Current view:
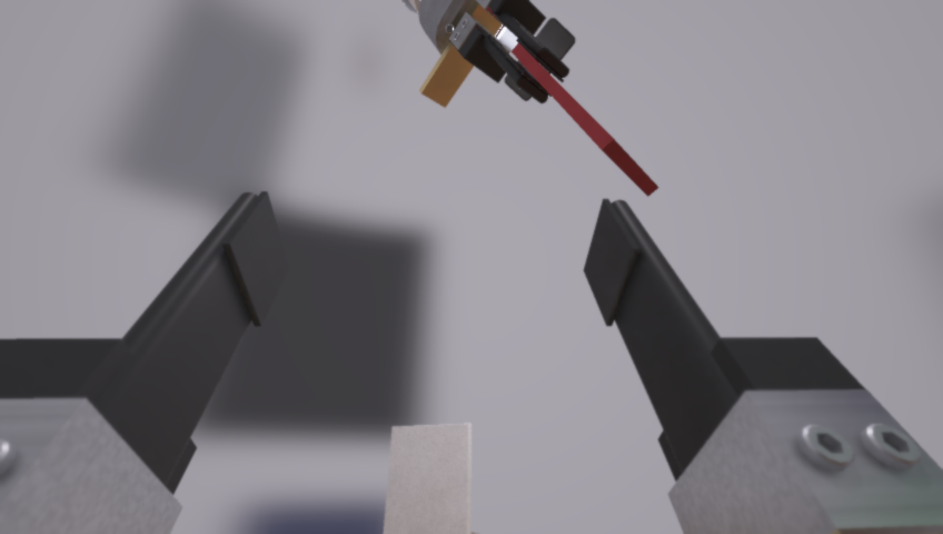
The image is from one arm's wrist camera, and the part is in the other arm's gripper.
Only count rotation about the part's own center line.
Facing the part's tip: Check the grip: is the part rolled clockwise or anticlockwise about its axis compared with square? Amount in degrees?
Clockwise, 4°
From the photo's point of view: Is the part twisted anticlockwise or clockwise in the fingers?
Clockwise
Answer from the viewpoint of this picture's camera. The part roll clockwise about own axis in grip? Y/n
Yes
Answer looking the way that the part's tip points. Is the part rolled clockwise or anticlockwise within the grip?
Anticlockwise
